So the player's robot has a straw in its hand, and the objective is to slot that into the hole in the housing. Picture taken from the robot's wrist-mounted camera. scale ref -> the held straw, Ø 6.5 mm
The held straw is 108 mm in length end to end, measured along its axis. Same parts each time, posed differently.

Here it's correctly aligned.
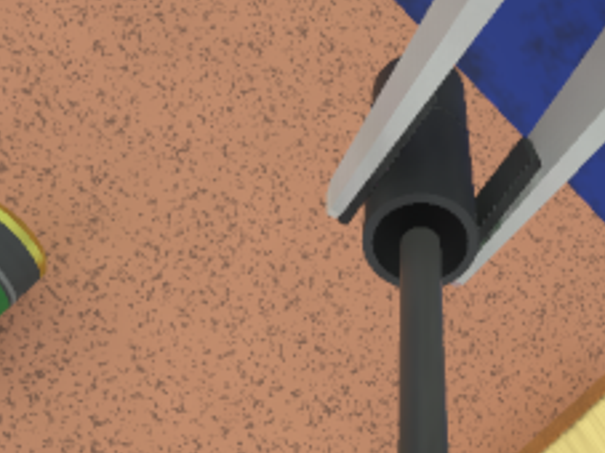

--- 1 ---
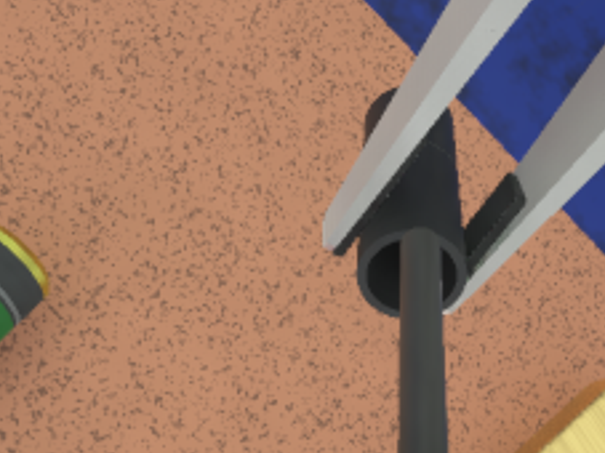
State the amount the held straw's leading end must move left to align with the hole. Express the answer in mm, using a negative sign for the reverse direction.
1.6

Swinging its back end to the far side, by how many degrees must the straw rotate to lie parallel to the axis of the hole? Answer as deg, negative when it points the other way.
0
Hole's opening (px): (411, 276)

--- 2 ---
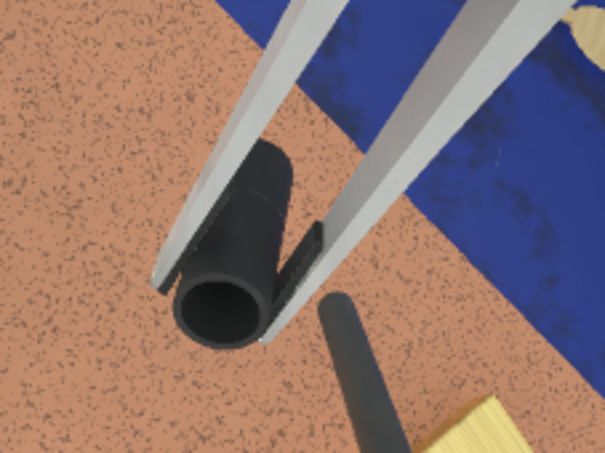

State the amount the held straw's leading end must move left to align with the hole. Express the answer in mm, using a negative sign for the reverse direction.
20.5

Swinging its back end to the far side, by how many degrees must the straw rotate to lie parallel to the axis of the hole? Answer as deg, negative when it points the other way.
14
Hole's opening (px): (220, 313)

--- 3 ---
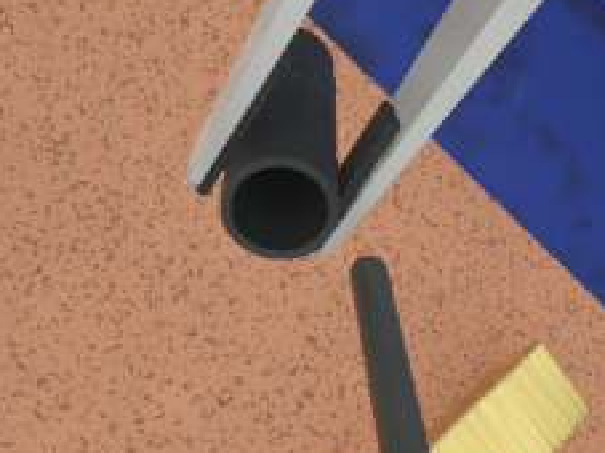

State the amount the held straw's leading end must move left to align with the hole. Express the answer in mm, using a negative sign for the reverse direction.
14.4

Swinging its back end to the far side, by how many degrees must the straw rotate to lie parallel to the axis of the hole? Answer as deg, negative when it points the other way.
4
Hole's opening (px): (279, 210)

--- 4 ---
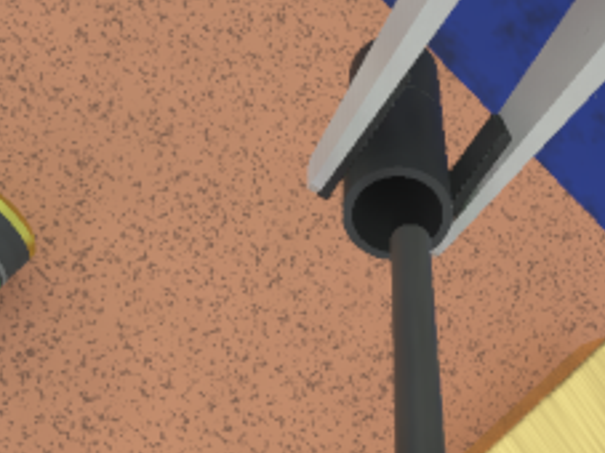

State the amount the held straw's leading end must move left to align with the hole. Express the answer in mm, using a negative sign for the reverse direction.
2.0

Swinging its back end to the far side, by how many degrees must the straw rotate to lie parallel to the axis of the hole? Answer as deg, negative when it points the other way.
0
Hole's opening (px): (397, 215)

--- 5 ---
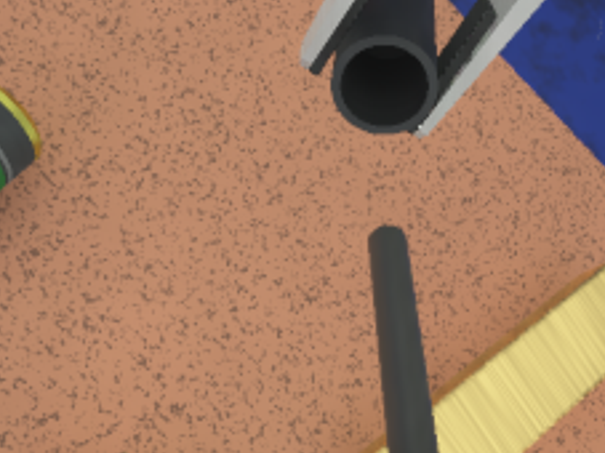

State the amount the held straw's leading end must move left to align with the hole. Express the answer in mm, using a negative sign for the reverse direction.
1.5

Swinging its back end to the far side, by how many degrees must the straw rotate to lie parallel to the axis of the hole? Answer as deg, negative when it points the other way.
0
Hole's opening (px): (384, 86)
